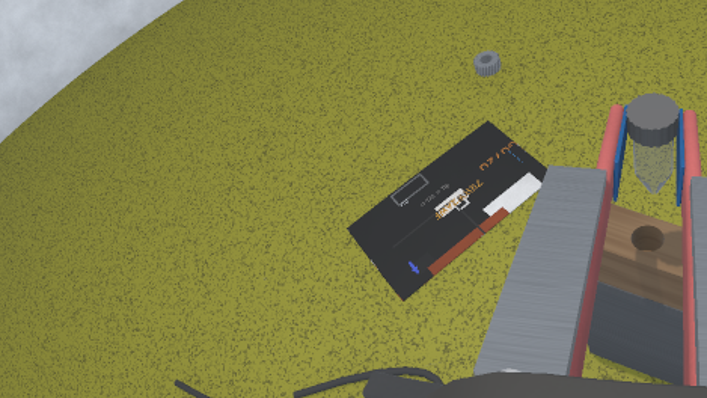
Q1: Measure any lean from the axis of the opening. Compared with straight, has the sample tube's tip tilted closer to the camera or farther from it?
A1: Farther from the camera.
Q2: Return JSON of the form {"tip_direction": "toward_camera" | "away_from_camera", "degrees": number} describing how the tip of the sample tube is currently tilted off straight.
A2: {"tip_direction": "away_from_camera", "degrees": 4}
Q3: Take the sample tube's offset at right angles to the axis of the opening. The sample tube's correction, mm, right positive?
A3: -1.4 mm
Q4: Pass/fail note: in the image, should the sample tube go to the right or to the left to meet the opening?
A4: To the left
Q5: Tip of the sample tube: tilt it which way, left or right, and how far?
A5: 3° to the left
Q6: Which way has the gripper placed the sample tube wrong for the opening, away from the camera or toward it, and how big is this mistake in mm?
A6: Toward the camera, 7.5 mm.
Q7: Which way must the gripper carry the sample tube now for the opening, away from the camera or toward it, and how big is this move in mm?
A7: Away from the camera, 7.5 mm.
